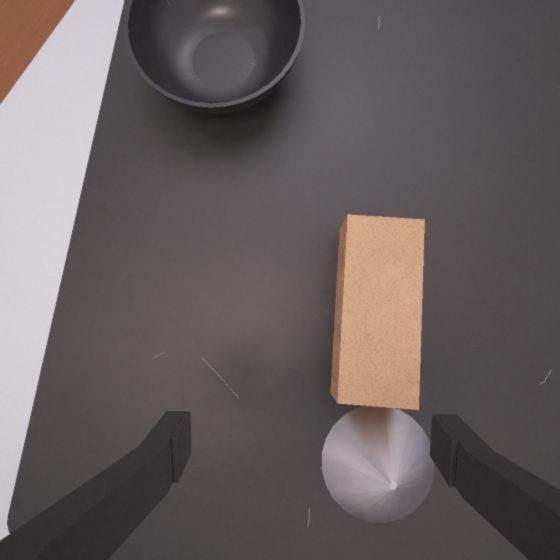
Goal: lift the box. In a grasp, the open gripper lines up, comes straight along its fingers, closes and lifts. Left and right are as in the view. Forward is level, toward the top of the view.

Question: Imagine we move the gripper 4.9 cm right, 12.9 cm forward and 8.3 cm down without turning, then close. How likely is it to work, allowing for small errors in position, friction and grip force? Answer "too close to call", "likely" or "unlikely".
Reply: unlikely
